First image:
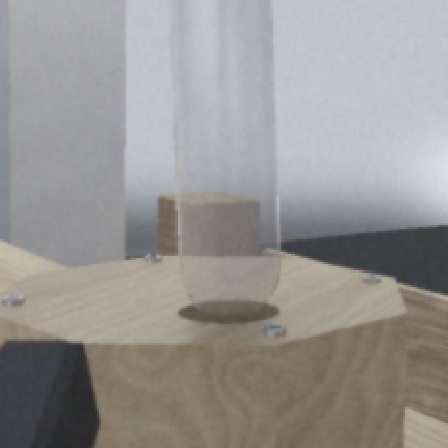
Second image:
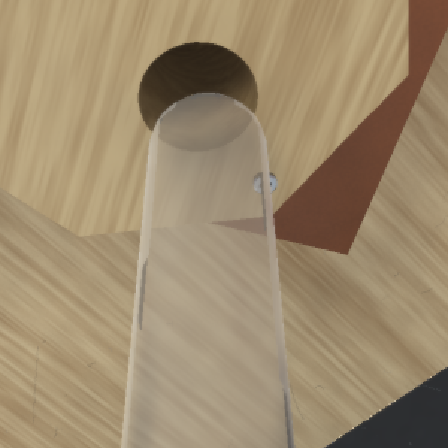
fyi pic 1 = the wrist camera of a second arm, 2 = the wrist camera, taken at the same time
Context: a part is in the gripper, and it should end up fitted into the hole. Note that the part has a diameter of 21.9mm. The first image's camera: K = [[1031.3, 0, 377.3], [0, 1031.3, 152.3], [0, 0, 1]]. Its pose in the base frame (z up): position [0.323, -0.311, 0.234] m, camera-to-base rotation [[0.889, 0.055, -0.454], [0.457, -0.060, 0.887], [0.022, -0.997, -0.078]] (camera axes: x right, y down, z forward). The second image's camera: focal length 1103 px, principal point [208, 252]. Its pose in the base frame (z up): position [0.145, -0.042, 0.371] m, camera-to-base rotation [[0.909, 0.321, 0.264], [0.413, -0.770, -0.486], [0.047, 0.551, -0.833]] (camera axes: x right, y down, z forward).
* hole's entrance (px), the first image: [228, 311]
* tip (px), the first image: [232, 316]
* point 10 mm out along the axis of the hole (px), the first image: [229, 267]
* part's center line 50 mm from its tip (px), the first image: [223, 88]
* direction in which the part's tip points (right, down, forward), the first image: [0.03, 1.00, 0.09]
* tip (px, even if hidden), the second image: [208, 125]
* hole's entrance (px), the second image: [198, 98]
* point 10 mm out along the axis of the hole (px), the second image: [200, 122]
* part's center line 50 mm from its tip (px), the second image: [208, 274]
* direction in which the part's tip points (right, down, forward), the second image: [0.00, -0.56, 0.83]
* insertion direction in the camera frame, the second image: [-0.05, -0.55, 0.83]
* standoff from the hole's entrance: 0.3 mm
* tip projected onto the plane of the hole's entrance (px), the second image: [208, 124]
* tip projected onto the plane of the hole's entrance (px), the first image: [232, 317]
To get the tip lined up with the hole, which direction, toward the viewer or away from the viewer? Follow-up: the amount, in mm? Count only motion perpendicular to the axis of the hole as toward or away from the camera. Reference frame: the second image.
toward, 5.7 mm
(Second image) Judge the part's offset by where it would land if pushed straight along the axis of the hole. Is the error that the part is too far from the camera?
Yes
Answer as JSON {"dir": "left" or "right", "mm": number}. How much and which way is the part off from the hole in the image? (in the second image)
{"dir": "right", "mm": 1.4}
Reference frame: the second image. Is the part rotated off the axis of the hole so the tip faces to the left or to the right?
right
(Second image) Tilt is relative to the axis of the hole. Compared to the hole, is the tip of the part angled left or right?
Right.
